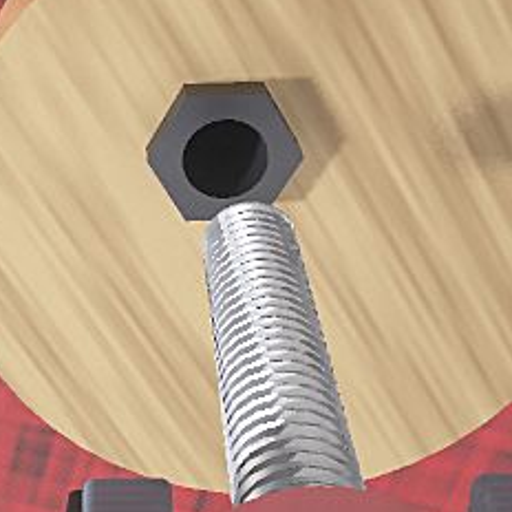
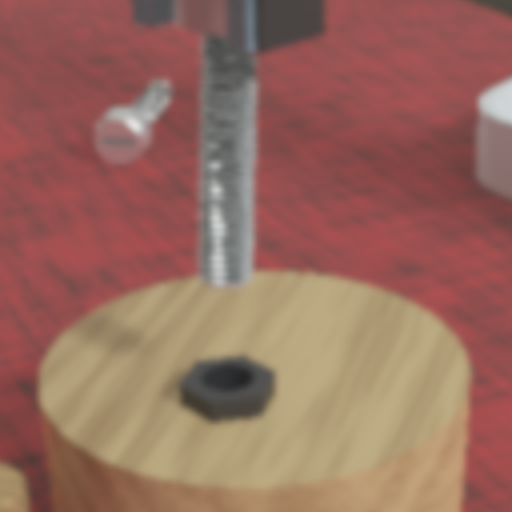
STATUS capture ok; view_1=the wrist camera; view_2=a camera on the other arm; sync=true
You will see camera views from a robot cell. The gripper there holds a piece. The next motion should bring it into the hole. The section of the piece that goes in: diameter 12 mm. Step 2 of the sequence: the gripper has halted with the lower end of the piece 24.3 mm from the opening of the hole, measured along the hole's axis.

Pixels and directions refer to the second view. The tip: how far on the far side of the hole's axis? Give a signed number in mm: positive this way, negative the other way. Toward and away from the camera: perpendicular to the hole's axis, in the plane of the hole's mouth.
1.4

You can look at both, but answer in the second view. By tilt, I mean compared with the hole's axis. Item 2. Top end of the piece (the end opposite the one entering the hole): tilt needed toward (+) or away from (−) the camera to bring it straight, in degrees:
2°

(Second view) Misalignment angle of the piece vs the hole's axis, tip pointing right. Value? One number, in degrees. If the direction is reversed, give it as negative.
-3

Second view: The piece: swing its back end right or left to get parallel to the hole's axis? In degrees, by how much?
3° left
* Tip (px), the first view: (248, 240)
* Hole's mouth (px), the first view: (225, 159)
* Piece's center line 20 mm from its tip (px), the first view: (266, 330)
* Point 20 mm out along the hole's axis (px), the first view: (238, 218)
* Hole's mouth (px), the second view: (227, 377)
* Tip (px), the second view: (225, 278)
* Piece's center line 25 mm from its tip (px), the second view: (227, 170)
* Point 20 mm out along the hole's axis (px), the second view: (224, 298)
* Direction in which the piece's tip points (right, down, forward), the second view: [-0.01, 0.88, 0.47]
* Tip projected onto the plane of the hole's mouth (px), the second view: (229, 374)
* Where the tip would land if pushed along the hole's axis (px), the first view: (231, 167)
